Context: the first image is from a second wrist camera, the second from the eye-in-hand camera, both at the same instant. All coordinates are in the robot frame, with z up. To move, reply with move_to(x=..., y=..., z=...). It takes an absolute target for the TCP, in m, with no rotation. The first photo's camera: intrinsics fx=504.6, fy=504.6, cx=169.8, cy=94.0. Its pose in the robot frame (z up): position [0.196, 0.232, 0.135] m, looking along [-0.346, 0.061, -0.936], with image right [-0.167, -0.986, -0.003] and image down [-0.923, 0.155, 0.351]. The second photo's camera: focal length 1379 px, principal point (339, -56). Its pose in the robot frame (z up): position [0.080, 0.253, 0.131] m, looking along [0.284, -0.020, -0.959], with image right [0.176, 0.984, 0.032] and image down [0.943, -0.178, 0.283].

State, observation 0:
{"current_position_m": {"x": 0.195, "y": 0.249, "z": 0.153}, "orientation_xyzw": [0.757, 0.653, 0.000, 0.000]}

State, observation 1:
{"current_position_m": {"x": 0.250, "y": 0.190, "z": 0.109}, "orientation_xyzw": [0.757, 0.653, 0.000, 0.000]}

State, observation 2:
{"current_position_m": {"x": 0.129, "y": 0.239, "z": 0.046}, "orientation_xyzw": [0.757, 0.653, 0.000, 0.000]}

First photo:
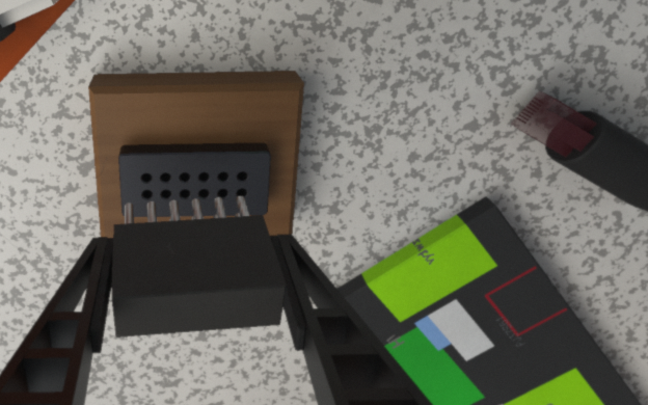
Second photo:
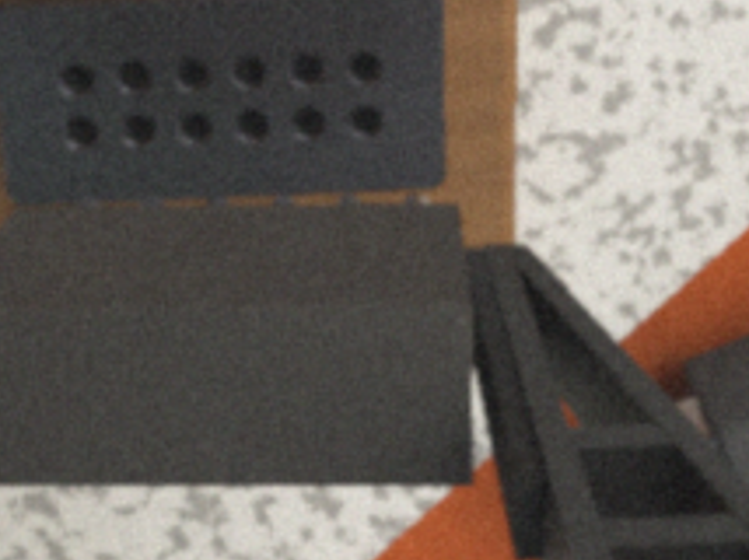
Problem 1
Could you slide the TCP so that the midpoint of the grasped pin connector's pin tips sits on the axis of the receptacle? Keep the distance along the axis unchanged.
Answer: move_to(x=0.124, y=0.237, z=0.046)
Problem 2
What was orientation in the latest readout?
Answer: [0.757, 0.653, 0.000, 0.000]
